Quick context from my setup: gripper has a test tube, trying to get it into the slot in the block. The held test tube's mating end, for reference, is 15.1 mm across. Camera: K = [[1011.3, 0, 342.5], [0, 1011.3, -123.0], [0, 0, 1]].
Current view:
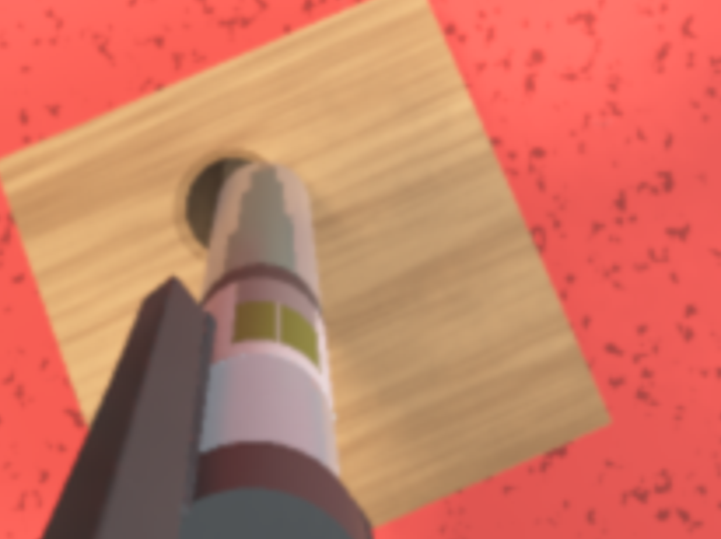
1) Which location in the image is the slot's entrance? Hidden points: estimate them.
[231, 208]
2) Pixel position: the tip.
[263, 206]
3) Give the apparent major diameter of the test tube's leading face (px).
84
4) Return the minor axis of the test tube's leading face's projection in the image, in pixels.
81
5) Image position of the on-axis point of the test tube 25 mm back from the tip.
[261, 260]
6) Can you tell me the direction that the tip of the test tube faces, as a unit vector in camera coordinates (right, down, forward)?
[-0.07, 0.02, 1.00]
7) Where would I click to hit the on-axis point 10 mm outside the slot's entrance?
[222, 219]
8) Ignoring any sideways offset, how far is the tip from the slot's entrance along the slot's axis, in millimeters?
Unclear from nearly end-on: about 0 to 7 mm. A side view would settle it.
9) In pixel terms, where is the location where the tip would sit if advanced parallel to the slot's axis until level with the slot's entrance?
[265, 203]
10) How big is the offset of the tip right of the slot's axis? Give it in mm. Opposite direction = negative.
5.7
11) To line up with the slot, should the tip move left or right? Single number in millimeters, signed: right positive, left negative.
-5.7
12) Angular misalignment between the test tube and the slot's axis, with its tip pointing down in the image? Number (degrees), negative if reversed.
-7.8
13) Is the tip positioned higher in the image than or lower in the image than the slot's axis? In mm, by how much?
0.8 mm higher
